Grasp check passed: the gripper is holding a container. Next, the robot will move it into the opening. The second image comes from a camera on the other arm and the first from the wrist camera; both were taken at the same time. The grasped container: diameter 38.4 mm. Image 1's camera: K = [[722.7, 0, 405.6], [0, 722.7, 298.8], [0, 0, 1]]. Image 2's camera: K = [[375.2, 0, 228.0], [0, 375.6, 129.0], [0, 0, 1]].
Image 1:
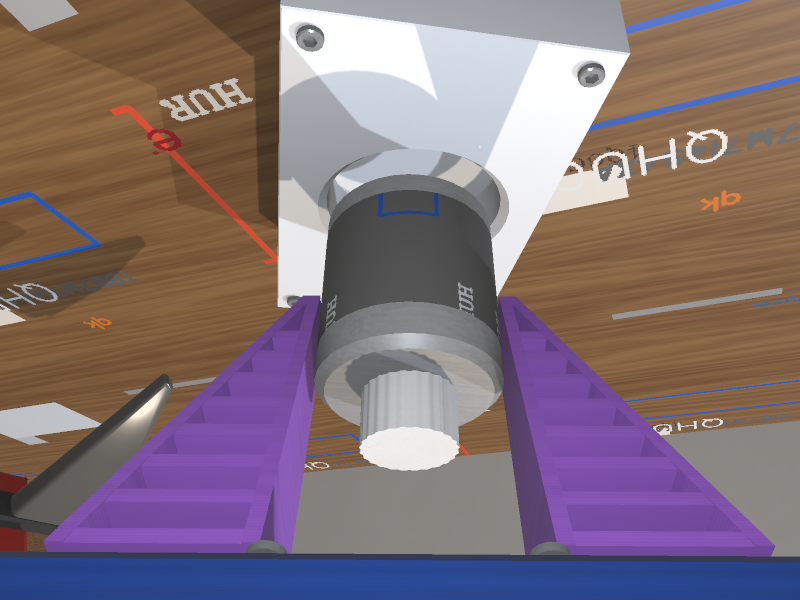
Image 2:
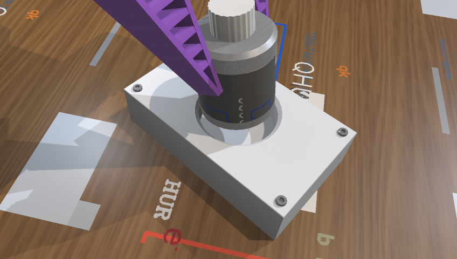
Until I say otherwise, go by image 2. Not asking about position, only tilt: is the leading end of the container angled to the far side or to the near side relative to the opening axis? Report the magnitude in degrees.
Near side, 4°

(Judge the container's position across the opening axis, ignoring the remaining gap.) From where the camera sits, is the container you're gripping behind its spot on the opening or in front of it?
In front
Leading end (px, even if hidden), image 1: [409, 227]
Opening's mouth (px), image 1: [413, 212]
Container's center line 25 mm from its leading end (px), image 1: [409, 311]
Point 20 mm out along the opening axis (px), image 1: [413, 283]
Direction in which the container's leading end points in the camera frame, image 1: [0.00, -0.80, 0.60]
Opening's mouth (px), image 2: [238, 109]
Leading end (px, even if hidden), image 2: [237, 104]
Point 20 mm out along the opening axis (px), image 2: [241, 83]
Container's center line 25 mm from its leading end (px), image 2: [235, 67]
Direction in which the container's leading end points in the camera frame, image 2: [0.06, 0.66, 0.75]
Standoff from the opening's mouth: 4.8 mm
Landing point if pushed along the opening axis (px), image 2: [236, 110]
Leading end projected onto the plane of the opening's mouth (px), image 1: [409, 211]
